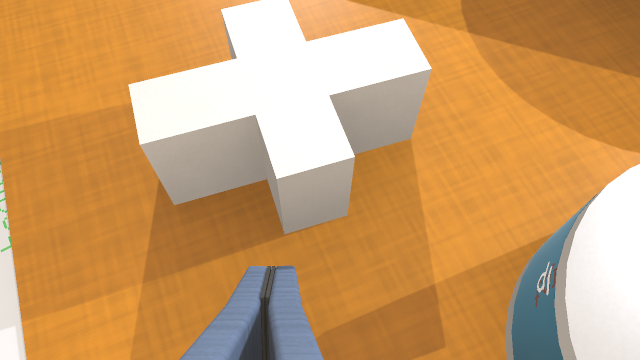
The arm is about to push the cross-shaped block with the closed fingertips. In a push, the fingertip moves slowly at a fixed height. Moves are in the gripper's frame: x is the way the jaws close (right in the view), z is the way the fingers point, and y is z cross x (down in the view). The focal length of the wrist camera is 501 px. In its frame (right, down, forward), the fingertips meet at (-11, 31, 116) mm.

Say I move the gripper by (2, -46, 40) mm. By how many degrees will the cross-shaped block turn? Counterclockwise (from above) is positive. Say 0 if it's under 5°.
0
